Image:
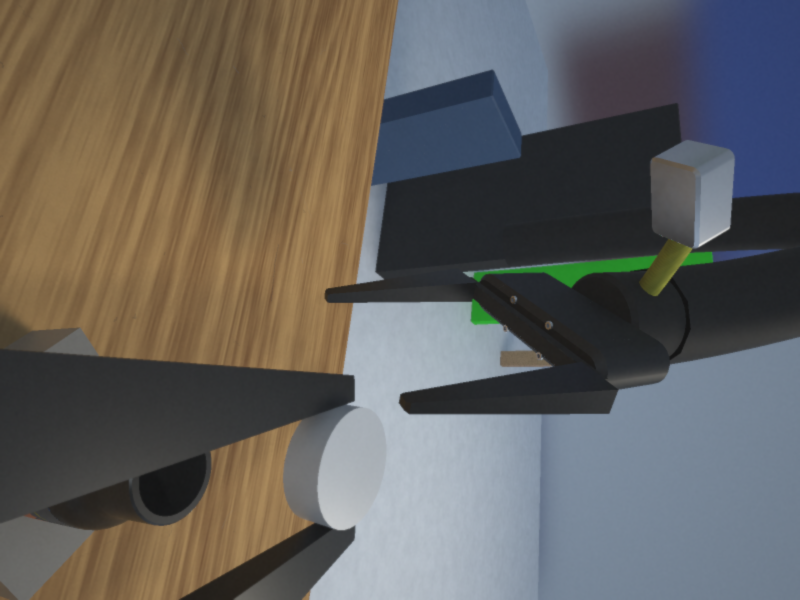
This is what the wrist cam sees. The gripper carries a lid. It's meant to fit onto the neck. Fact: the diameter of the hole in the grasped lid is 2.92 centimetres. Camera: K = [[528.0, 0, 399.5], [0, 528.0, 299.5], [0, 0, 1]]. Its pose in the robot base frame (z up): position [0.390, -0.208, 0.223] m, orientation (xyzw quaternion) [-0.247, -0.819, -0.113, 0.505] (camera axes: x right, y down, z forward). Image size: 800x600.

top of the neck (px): (174, 473)
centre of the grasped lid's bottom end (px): (321, 459)
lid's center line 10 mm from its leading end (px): (350, 466)
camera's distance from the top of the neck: 17.4 cm
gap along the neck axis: 3.80 cm
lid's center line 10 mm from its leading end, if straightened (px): (350, 462)
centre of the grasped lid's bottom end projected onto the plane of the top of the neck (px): (225, 450)
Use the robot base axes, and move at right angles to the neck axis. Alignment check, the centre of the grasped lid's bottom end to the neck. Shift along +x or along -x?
+x
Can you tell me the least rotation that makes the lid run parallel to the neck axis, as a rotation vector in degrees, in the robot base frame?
[3, -5, 0]
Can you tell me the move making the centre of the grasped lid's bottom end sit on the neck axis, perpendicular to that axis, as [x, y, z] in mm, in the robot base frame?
[17.6, -8.7, 0.0]
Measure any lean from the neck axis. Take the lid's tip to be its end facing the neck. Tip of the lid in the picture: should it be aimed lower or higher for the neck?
lower
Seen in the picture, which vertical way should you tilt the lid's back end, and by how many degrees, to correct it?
Up, 6°
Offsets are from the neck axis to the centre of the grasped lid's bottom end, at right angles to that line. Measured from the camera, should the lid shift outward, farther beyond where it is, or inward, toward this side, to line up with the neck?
Inward
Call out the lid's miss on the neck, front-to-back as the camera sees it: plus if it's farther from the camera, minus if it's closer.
+17.8 mm
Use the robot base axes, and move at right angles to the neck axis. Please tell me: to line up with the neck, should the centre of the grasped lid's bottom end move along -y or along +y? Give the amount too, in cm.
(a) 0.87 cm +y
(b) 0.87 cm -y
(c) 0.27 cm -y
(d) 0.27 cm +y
b
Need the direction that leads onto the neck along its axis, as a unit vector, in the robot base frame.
[0.00, 0.00, -1.00]
